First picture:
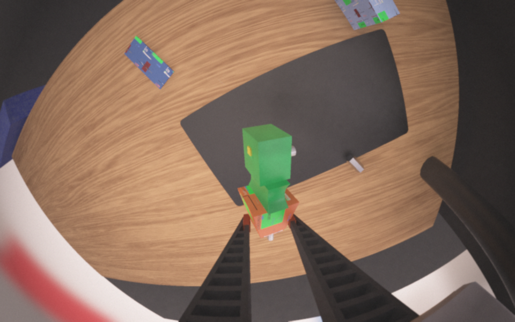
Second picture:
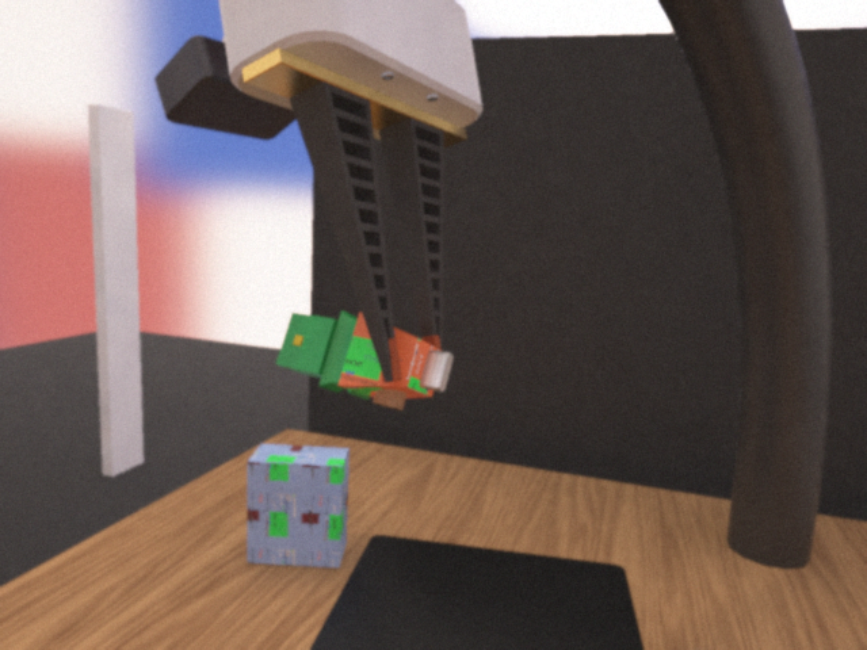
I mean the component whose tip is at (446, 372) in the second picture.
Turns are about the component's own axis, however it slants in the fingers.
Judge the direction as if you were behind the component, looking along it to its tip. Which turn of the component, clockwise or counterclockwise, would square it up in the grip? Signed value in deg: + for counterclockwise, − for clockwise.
-19
